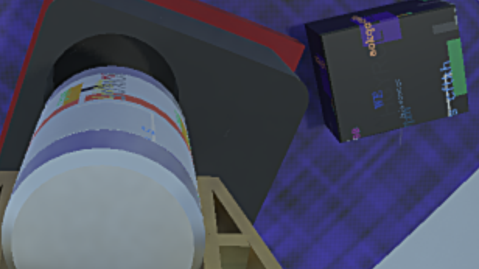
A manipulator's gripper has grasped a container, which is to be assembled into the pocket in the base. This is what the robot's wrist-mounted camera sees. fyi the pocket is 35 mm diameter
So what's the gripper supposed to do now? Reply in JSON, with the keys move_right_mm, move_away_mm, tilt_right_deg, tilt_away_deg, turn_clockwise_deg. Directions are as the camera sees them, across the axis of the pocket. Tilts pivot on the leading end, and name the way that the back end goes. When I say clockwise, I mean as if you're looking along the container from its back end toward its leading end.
{"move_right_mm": -1.3, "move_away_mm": -2.5, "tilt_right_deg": 0, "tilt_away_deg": -3, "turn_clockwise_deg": 0}
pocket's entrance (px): [111, 100]
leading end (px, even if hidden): [112, 135]
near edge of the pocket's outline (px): [119, 34]
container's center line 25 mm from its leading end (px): [108, 178]
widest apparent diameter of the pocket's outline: 135 px
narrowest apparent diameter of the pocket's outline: 129 px
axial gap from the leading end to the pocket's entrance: 21.5 mm
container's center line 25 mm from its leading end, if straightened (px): [108, 173]
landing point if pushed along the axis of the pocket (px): [115, 110]
